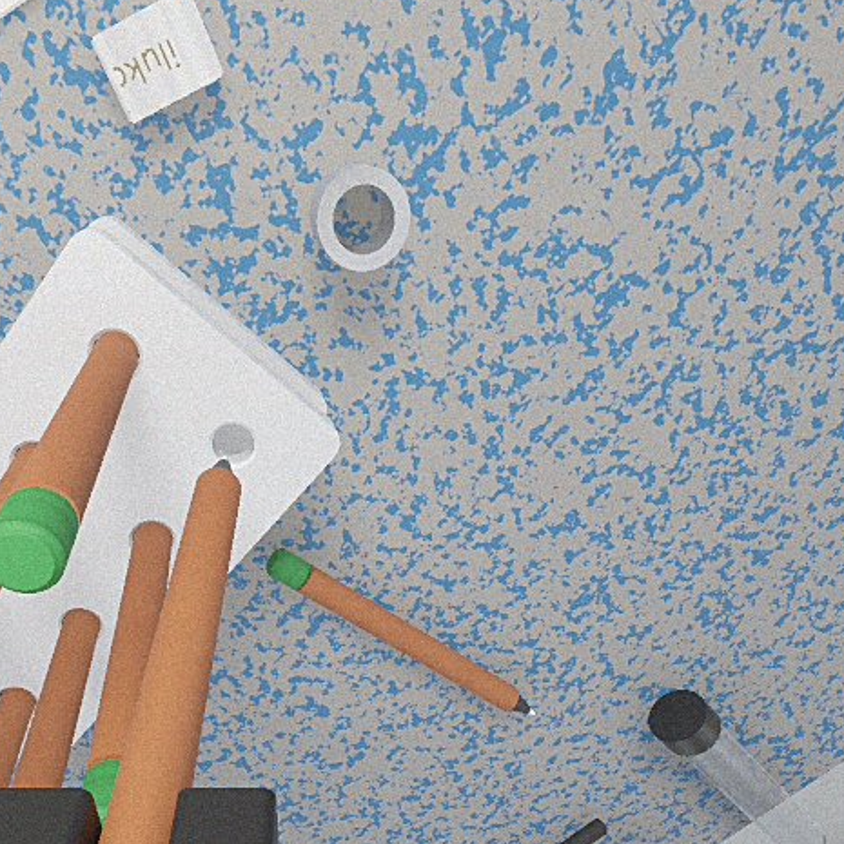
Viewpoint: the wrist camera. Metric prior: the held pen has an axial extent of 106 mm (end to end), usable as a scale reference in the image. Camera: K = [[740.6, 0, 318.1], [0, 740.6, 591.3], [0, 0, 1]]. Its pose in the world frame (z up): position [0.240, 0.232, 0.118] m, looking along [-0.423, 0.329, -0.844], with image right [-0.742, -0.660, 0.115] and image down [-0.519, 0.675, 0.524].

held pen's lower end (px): [225, 457]
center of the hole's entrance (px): [233, 445]
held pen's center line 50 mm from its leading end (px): [190, 615]
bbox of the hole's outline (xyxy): [212, 425, 254, 465]
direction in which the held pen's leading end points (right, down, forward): [0.00, -0.61, 0.80]
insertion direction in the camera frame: [-0.11, -0.52, 0.84]
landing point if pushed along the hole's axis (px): [224, 438]

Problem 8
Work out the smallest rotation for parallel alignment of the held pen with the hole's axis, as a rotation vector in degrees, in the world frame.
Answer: [8, -1, 0]

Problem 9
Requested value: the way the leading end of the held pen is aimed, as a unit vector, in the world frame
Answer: [-0.02, -0.15, -0.99]

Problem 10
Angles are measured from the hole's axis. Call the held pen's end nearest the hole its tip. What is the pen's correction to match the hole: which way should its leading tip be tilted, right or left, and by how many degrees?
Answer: Left, 6 degrees

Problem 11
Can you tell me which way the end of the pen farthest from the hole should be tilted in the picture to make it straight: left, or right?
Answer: Right

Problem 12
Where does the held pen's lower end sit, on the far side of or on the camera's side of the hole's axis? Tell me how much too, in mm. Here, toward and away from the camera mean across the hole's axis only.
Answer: camera's side, 2 mm

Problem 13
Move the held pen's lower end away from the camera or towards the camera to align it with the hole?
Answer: away

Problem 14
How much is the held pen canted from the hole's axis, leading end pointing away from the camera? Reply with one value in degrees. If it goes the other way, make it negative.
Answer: -6
